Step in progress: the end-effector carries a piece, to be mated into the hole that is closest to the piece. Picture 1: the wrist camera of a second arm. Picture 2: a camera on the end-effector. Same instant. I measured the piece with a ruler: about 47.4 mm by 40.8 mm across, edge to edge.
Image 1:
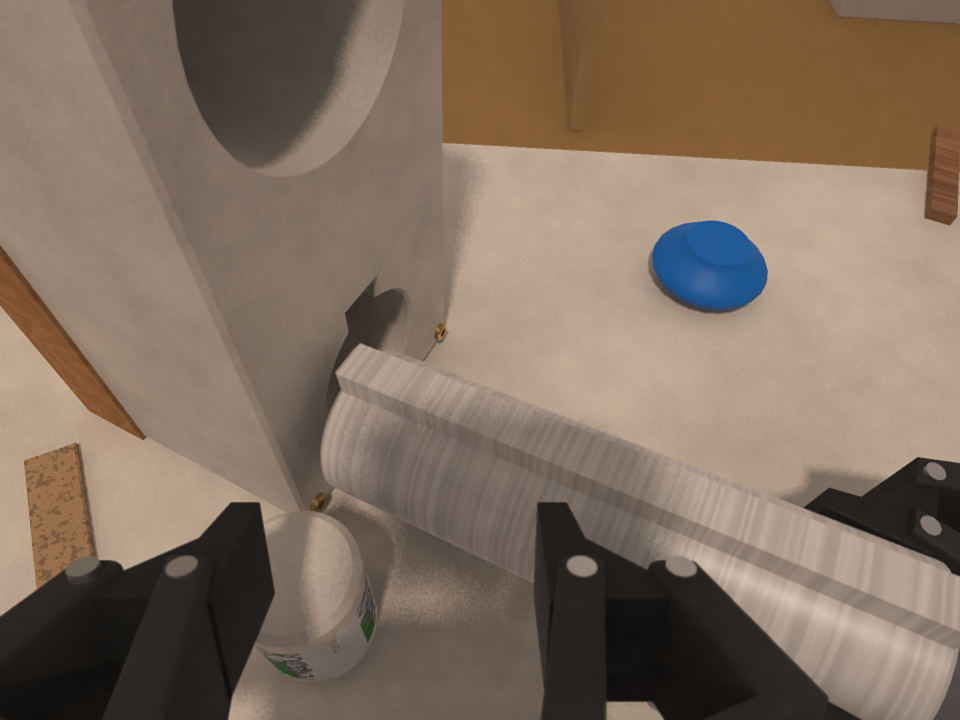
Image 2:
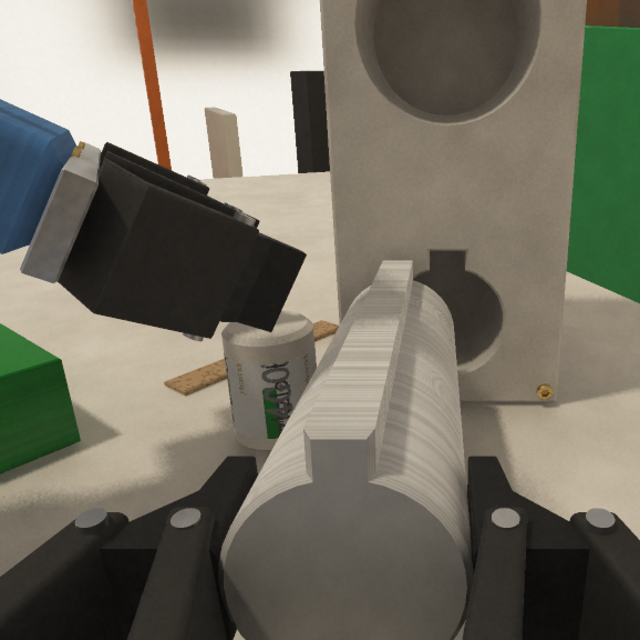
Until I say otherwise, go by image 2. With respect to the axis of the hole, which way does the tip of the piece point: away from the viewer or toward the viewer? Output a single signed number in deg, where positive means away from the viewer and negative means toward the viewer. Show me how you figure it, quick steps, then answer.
If it were straight, the piece would be seen about 22° from end-on
It's seen about 17° from end-on
Its tail end leans 22 - 17 = 5° toward the viewer, so its tip points away from the viewer
So: 5
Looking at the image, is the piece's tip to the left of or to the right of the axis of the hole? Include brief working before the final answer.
Tip at (399, 331), hole at (447, 323)
Gap along the axis ≈ 8.7 mm
Pushed straight in, it lands at (400, 323)
Its miss has a component of 46.3 px to the left
Scale that way ≈ 2.59 px/mm
Offset = 46.3 / 2.59 = 17.9 mm
So: left
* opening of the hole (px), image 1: (372, 359)
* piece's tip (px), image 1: (363, 417)
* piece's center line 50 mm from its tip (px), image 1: (528, 488)
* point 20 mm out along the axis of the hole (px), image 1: (431, 386)
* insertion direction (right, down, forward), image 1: [-0.89, -0.39, 0.24]
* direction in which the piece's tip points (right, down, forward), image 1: [-0.89, -0.33, 0.31]
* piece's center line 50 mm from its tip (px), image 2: (389, 380)
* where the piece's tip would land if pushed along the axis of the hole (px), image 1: (337, 404)
